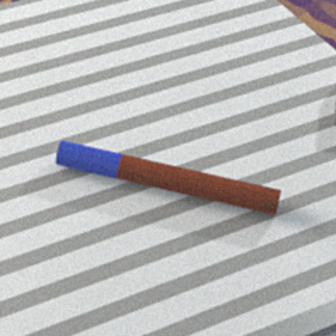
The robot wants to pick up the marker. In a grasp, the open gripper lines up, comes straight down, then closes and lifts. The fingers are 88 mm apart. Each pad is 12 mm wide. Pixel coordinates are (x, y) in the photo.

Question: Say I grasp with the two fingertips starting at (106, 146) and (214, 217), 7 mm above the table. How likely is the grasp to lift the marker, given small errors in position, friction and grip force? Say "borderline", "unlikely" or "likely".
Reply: borderline
